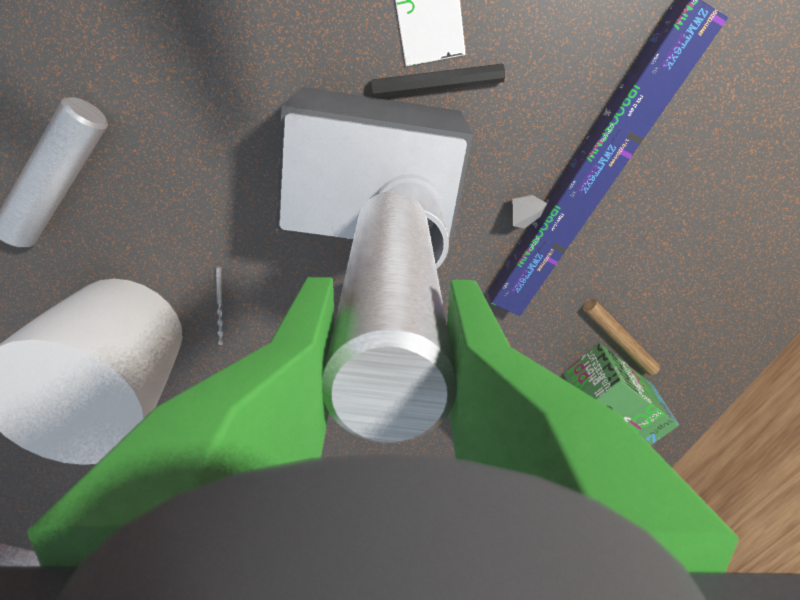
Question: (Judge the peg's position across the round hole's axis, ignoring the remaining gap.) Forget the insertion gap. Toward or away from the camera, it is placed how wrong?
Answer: Too much toward the camera

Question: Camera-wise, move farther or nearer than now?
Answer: Farther

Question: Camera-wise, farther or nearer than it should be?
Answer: Nearer

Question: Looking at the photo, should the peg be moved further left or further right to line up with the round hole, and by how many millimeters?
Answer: Further right, 7 mm
